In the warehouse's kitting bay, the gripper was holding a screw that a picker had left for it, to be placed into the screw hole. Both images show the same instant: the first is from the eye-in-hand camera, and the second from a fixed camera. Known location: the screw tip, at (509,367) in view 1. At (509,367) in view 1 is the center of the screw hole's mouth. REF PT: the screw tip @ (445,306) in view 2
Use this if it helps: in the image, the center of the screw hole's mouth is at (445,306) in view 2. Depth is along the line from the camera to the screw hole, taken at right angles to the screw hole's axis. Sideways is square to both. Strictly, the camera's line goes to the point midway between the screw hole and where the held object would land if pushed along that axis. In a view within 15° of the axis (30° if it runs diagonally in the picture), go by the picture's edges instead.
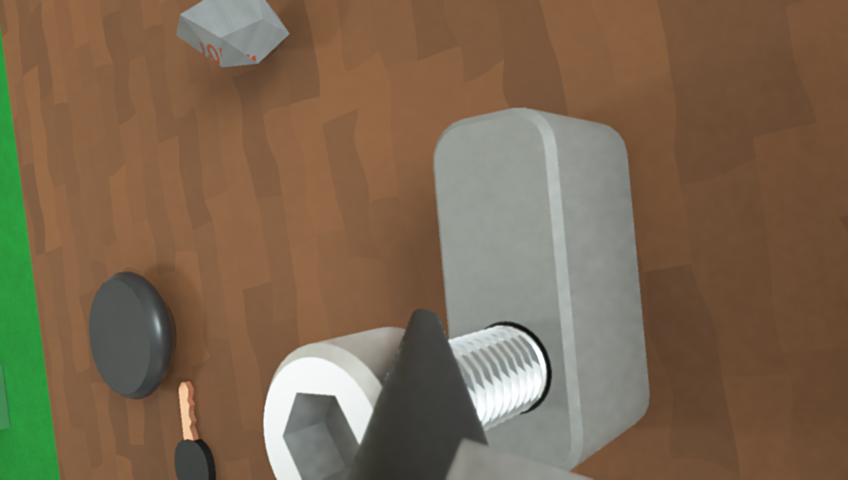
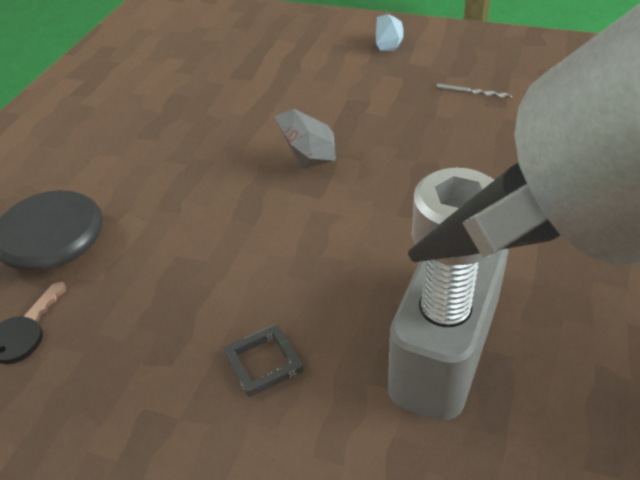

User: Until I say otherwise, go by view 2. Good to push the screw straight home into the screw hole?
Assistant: Yes. It's lined up and straight, so slide it straight in.
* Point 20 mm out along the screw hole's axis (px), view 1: (460,387)
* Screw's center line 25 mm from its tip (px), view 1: (446,392)
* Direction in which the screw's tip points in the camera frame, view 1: [0.60, -0.05, 0.80]
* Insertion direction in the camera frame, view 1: [0.60, -0.05, 0.80]
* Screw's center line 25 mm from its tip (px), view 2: (451,263)
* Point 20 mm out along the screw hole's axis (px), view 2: (449,272)
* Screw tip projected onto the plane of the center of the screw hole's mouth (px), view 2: (445,306)
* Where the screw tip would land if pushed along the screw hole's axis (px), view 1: (510,367)
